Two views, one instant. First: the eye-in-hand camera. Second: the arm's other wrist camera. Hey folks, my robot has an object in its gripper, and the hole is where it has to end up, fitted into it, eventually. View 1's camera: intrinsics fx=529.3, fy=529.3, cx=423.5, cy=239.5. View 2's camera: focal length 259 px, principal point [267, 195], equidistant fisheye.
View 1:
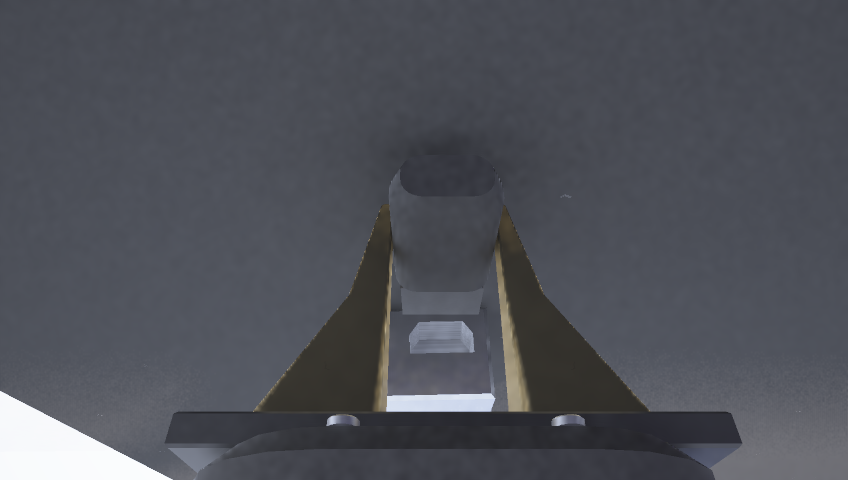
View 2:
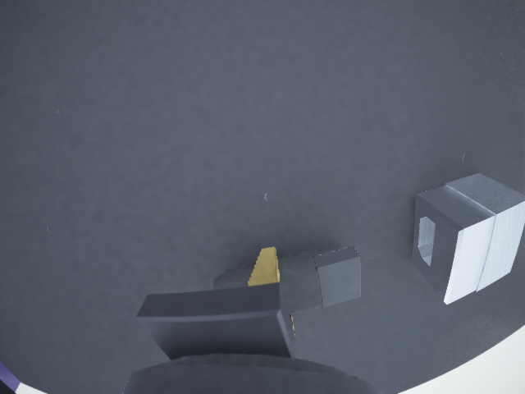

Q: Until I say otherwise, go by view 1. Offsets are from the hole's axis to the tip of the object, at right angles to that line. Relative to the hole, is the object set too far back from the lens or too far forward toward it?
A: Too far forward toward the lens, 2 mm.
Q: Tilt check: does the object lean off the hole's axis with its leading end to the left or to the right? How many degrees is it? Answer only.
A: 0°
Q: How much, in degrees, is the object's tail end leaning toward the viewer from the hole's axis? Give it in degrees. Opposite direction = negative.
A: 0
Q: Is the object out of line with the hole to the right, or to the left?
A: left
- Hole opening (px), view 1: [441, 336]
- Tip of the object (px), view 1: [440, 297]
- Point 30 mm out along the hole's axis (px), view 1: [444, 297]
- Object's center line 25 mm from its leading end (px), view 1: [442, 252]
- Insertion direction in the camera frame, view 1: [0.00, 0.55, 0.84]
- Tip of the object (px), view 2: [356, 268]
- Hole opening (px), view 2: [425, 239]
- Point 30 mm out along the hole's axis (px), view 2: [364, 259]
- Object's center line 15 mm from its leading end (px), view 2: [320, 278]
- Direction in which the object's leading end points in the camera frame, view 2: [0.97, -0.23, -0.03]
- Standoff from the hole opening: 35 mm
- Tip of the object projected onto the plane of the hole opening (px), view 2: [428, 245]
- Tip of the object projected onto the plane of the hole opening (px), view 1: [437, 342]
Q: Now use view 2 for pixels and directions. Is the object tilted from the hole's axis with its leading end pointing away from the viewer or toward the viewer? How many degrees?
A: 0°
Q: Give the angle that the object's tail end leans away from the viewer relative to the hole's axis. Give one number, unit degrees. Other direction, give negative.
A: 0
